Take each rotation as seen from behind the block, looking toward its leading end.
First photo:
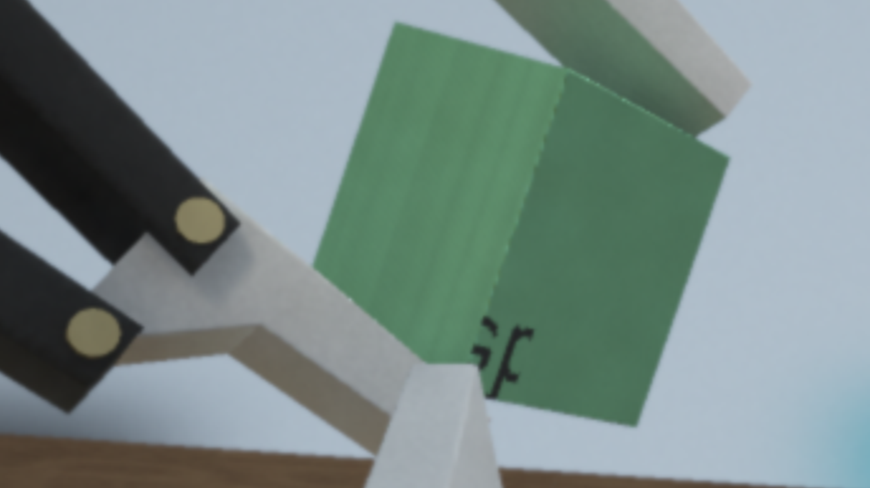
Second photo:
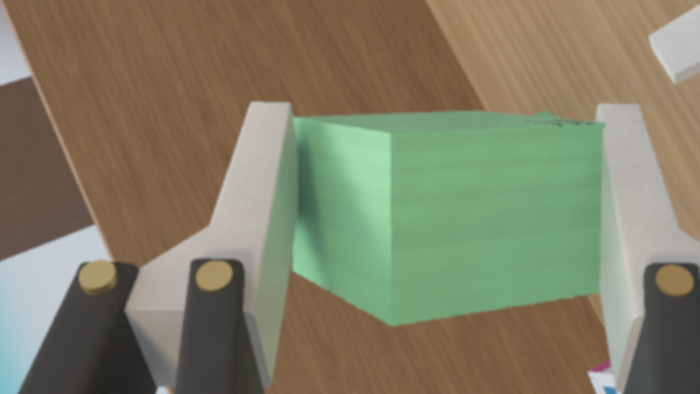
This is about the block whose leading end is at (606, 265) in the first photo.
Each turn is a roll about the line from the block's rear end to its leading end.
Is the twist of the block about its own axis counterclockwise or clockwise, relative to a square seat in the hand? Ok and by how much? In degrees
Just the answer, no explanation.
Clockwise, 30°
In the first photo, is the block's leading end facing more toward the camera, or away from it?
Toward
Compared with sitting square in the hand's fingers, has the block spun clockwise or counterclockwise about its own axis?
Clockwise
